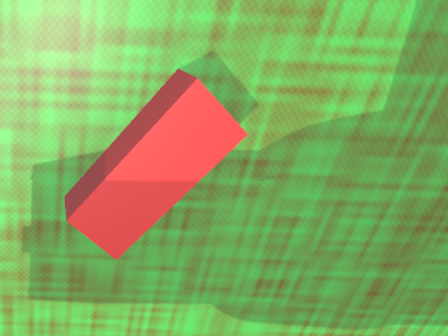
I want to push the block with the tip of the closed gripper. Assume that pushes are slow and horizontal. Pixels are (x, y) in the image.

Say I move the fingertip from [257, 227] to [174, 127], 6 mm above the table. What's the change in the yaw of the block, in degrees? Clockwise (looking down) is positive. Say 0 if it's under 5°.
-36
